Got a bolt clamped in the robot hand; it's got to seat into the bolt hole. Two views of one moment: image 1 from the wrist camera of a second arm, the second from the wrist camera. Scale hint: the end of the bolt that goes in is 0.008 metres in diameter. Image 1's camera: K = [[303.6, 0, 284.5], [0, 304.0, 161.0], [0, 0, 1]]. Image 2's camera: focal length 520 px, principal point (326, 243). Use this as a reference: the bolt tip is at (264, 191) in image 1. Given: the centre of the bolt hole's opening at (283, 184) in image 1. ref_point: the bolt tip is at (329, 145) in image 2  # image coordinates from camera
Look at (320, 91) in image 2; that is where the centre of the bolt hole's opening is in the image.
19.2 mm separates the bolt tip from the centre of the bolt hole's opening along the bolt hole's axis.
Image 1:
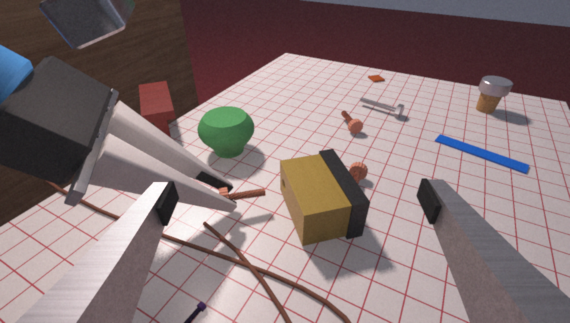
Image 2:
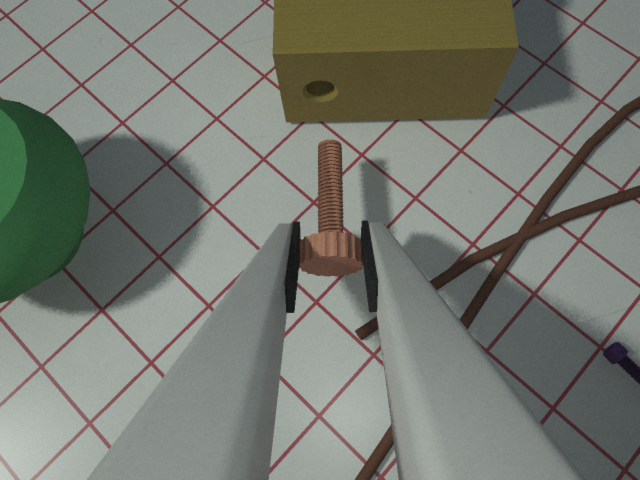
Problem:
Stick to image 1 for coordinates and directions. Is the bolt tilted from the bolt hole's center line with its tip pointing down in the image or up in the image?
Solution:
down
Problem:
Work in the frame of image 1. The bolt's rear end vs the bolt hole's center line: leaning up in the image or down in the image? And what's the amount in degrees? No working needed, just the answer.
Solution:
2° up
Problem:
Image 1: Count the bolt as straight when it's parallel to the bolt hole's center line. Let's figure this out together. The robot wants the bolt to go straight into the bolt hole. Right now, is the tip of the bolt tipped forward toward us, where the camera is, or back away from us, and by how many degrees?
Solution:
Back away from us, 2 degrees.
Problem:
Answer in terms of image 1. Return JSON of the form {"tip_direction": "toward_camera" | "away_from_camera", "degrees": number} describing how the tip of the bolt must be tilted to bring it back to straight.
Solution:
{"tip_direction": "toward_camera", "degrees": 2}
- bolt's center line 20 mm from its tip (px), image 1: (243, 195)
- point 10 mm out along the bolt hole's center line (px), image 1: (273, 186)
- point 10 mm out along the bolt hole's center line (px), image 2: (320, 117)
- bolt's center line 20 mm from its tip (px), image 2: (330, 200)
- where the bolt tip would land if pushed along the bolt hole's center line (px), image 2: (329, 94)
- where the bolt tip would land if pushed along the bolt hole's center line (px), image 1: (284, 188)
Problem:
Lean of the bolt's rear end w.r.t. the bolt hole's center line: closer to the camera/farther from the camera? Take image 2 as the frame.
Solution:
closer
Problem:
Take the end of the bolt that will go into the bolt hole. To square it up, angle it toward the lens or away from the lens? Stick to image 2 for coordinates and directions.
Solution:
Toward the lens
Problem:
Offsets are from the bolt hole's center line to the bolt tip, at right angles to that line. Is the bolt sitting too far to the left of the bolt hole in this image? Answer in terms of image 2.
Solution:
No
